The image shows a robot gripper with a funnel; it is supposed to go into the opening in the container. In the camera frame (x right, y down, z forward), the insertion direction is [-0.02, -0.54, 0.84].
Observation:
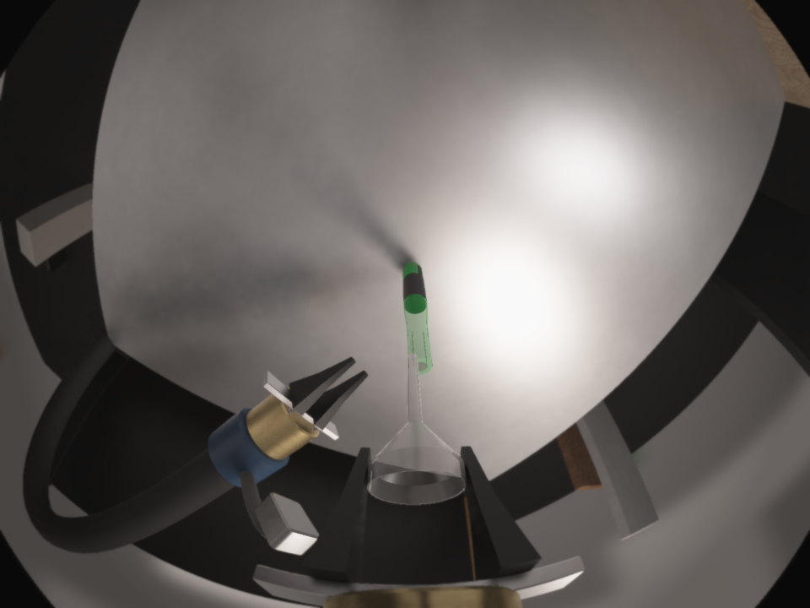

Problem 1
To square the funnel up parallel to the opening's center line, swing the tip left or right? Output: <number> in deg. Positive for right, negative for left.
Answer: -0.6
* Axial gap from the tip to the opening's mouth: 0.4 mm
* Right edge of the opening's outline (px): (427, 366)
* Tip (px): (412, 356)

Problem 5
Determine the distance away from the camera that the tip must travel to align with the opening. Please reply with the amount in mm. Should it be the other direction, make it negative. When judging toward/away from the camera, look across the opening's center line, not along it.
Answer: +9.2

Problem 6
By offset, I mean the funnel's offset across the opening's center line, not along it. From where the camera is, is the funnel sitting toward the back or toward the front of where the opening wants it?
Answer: front
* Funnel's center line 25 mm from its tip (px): (413, 387)
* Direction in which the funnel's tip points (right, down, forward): [0.00, -0.53, 0.85]

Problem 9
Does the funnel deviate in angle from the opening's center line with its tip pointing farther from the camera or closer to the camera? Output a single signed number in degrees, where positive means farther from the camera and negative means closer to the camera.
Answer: +1.0
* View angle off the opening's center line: 45.4°
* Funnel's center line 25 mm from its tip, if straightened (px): (414, 388)

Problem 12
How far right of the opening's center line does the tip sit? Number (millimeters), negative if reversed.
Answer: -4.4
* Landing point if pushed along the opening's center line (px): (412, 356)
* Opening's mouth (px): (420, 366)
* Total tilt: 1.2°
